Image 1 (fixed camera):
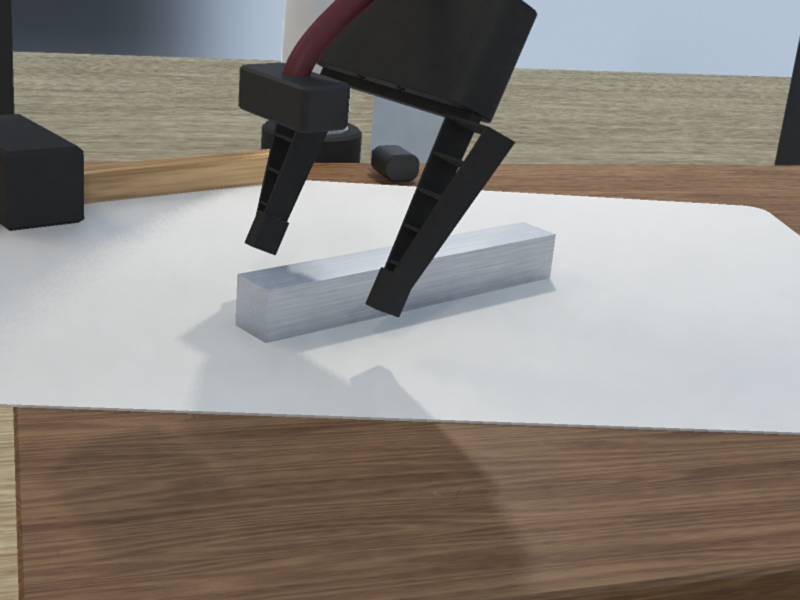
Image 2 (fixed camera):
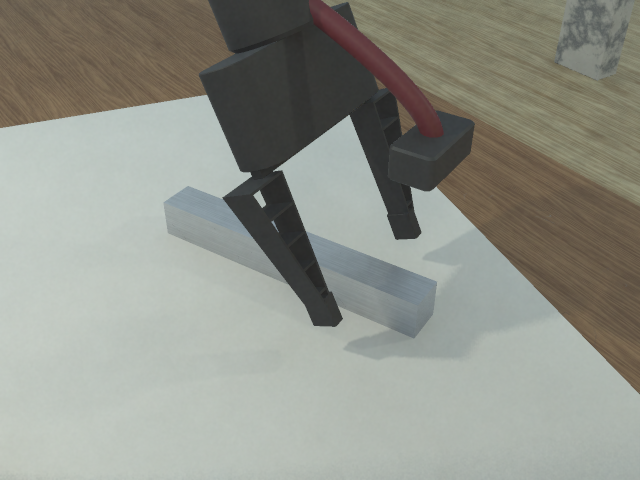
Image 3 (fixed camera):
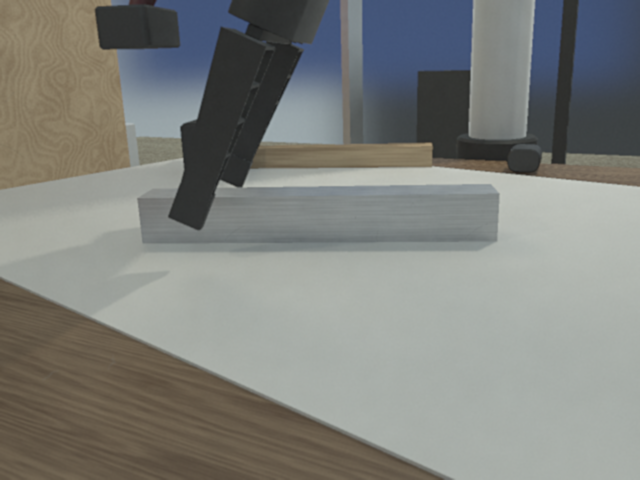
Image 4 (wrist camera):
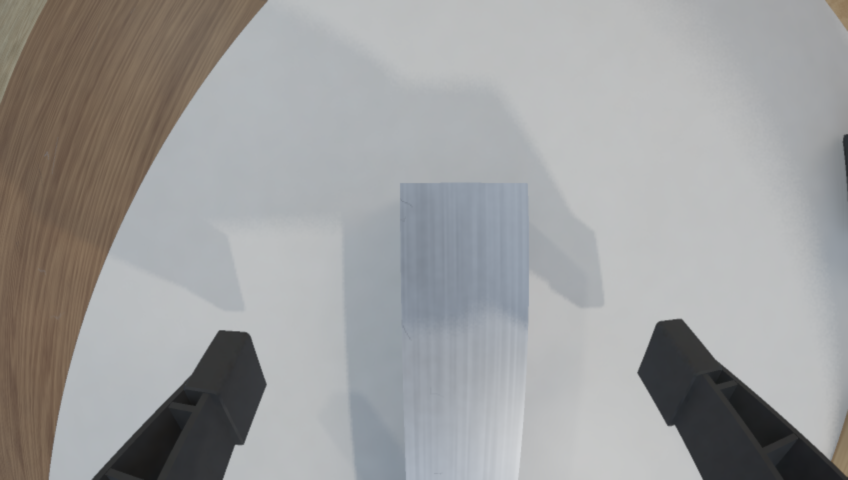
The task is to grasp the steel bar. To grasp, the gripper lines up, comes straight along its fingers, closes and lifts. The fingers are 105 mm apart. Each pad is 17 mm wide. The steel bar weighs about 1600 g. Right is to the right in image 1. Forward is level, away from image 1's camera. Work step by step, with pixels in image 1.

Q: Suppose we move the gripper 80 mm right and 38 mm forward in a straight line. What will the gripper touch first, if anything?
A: Path of the gripper's tip: (317, 278) to (454, 267)
Height above the table: 26 mm to 26 mm
Nothing is in the way.
Answer: Nothing
